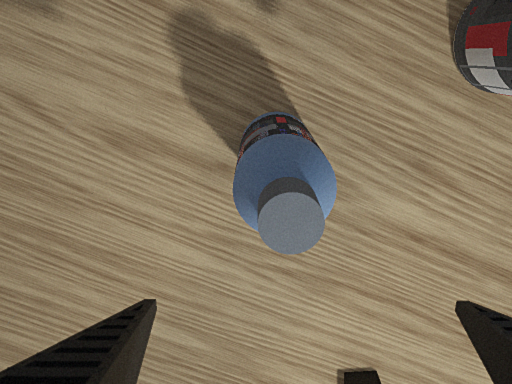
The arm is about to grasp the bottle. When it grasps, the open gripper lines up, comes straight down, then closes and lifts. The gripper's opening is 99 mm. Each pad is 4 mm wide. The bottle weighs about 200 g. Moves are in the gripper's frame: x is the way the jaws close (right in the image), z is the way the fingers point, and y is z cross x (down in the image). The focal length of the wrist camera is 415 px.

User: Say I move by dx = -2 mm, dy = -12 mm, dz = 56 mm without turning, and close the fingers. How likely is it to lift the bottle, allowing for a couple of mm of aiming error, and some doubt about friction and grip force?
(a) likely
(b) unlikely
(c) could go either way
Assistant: a

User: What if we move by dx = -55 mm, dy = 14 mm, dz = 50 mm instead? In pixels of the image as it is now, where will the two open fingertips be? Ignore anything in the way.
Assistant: (64, 268) and (280, 269)

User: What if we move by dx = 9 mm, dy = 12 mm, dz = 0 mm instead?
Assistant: (187, 335) and (477, 337)
